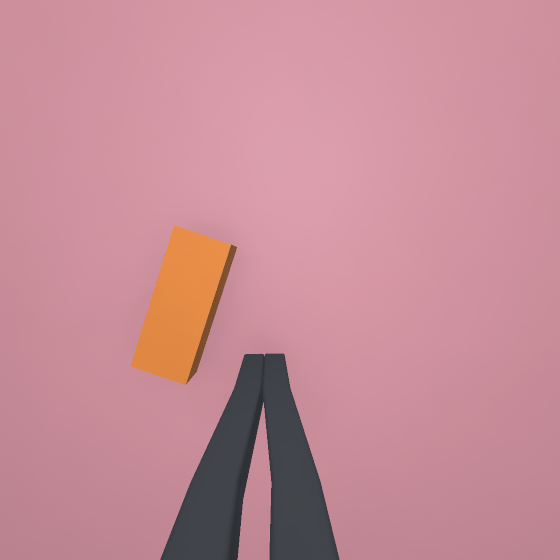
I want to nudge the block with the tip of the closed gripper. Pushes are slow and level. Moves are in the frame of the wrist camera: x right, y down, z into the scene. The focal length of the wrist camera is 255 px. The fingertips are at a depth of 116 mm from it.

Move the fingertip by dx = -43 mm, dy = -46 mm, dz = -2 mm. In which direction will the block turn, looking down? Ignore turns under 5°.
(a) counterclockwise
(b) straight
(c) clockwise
a

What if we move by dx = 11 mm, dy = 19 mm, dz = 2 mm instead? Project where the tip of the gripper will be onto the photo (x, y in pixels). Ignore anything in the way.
(289, 401)
